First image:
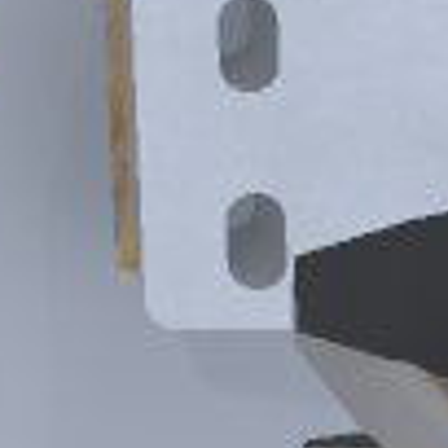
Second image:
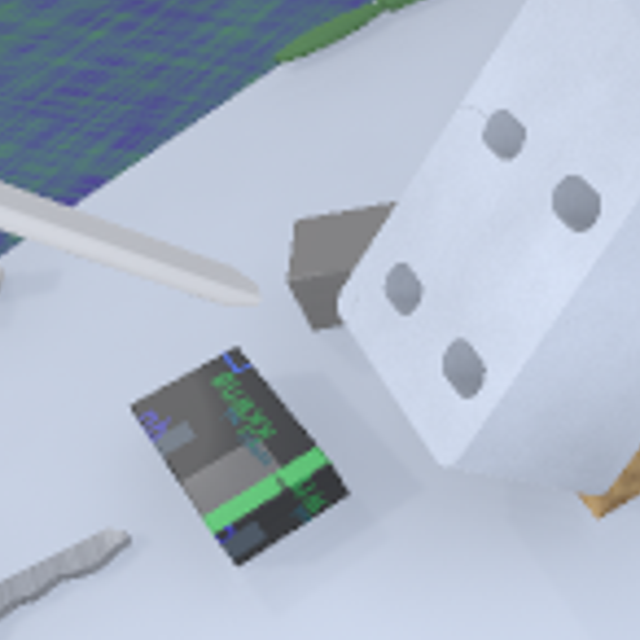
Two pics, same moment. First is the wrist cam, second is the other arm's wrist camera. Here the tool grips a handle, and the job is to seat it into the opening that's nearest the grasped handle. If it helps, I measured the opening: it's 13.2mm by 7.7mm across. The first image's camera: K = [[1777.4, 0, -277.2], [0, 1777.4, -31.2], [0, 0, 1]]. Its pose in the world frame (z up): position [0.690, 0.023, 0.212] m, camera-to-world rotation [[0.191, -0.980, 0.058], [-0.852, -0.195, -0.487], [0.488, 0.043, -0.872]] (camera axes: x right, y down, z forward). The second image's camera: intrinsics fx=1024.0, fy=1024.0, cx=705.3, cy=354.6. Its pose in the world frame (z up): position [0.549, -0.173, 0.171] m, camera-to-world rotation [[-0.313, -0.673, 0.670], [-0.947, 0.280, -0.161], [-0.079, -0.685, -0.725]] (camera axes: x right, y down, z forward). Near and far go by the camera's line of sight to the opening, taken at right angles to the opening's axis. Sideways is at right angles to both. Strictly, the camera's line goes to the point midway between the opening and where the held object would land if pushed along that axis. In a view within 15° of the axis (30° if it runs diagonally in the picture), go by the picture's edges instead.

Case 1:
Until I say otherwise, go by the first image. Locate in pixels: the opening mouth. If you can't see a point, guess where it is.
[256, 241]

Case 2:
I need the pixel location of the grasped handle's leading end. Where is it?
[305, 310]

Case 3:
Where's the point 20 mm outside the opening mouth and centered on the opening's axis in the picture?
[276, 281]

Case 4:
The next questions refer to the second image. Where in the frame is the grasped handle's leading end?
[255, 295]

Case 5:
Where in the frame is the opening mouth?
[463, 368]

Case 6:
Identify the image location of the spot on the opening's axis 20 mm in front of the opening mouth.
[368, 339]

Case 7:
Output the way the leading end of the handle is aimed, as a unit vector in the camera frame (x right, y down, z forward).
[0.69, 0.31, 0.65]

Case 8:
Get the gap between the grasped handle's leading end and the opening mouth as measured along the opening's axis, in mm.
39 mm

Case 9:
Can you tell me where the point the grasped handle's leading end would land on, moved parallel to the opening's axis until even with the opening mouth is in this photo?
[460, 358]

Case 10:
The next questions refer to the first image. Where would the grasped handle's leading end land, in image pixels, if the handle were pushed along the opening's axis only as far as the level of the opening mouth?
[260, 226]

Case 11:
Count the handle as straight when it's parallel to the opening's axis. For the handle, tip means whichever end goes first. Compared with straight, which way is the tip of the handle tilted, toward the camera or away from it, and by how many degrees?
Away from the camera, 10°

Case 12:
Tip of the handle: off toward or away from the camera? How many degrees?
Away, 10°

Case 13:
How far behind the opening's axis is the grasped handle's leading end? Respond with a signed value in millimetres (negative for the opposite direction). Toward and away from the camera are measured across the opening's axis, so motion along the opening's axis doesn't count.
-2

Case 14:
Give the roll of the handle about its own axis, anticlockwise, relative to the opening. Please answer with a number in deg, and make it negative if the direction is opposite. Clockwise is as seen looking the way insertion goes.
0

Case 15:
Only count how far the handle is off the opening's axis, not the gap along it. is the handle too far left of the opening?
no

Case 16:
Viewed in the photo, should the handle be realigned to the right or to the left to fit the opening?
Left

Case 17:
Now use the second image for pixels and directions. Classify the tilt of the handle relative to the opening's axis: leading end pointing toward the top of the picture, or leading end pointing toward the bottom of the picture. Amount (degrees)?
down, 2°
